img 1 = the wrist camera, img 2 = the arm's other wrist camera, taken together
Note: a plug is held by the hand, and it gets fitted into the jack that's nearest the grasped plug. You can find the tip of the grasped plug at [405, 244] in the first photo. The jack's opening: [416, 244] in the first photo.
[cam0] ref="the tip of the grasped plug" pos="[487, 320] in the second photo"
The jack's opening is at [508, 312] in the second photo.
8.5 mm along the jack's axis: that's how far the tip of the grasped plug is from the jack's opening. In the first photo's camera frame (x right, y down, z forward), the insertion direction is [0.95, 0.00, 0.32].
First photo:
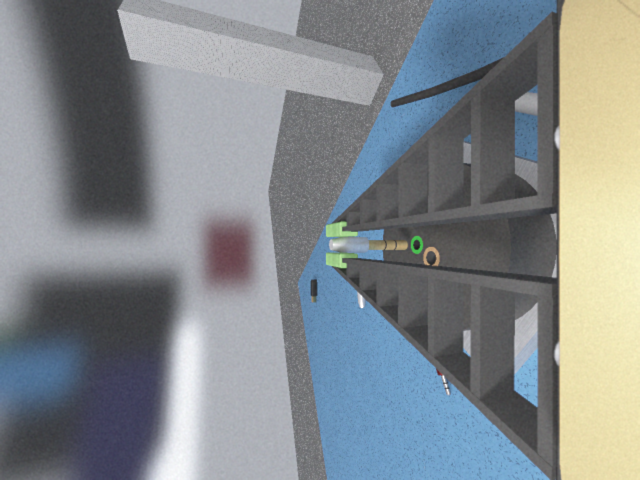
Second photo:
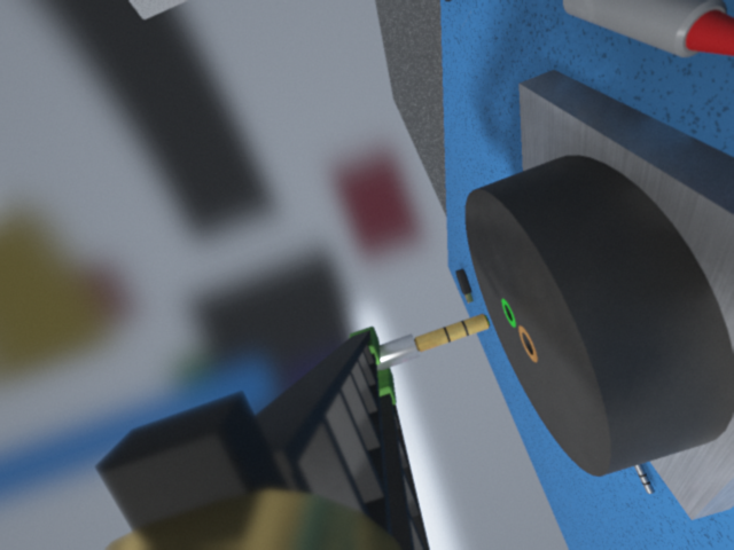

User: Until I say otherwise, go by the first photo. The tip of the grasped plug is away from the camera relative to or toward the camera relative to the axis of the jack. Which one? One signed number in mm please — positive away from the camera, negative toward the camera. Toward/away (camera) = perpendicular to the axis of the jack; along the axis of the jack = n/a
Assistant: 0.2
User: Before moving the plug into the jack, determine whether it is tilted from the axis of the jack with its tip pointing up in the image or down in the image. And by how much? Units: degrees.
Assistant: 0.0°
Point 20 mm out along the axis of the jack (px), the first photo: [391, 244]
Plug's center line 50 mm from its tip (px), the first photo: [335, 244]
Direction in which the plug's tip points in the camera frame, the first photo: [0.95, 0.00, 0.32]
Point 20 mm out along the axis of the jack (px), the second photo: [460, 329]
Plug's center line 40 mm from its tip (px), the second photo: [392, 353]
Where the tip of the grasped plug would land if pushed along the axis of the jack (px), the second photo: [508, 313]
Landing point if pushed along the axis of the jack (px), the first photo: [416, 245]
